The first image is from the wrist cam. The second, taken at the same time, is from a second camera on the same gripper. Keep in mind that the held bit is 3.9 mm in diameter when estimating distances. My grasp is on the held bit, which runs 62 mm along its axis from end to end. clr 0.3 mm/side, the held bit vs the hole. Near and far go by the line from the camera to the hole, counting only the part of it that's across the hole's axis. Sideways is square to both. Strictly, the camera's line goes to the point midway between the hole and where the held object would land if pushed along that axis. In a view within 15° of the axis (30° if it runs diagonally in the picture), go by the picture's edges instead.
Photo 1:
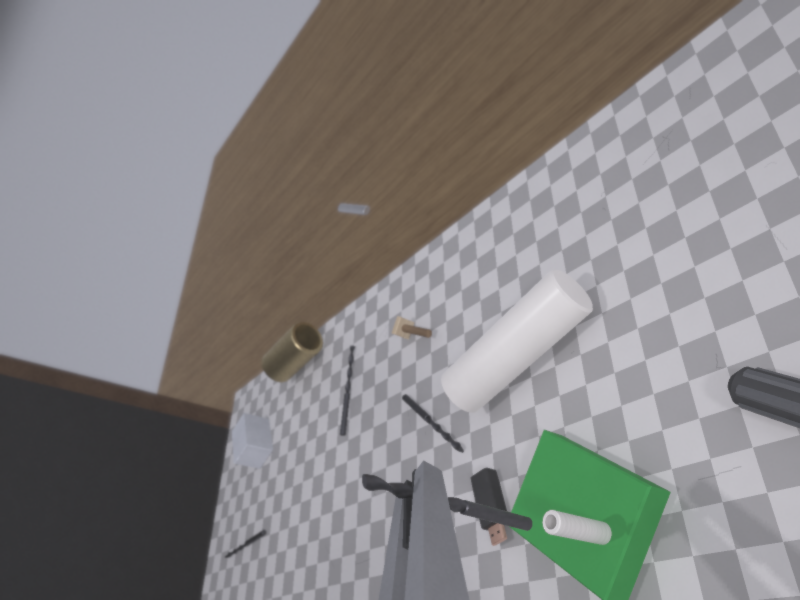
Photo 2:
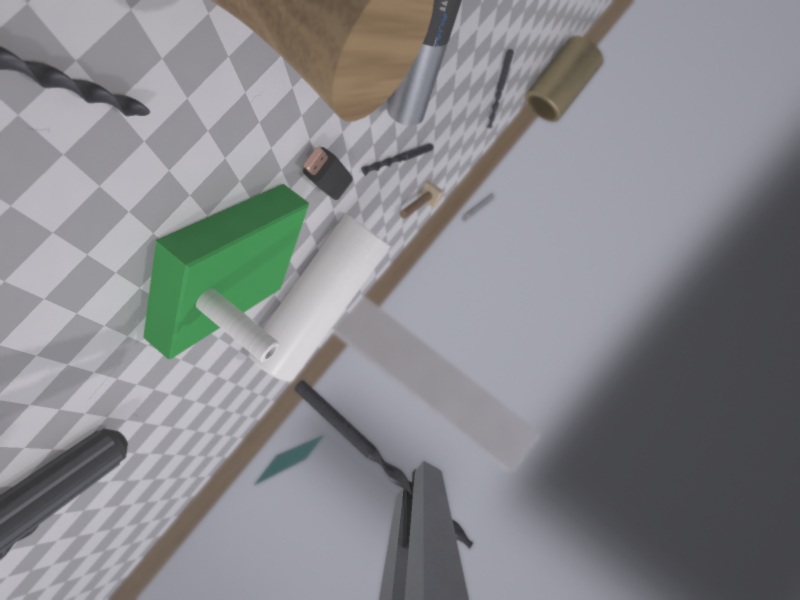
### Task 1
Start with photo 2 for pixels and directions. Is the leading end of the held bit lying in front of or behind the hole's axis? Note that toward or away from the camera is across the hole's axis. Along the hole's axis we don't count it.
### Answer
In front
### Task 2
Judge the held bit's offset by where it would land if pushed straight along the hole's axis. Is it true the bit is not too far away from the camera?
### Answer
Yes
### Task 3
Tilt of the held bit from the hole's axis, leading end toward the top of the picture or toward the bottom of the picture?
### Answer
Up
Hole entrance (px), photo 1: (550, 521)
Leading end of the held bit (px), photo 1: (528, 524)
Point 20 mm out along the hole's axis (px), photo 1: (505, 512)
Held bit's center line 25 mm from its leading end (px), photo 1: (469, 508)
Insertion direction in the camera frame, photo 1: [0.80, 0.33, 0.51]
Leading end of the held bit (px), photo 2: (298, 384)
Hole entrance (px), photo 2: (270, 352)
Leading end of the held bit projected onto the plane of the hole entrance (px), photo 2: (264, 355)
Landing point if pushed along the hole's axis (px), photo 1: (556, 530)
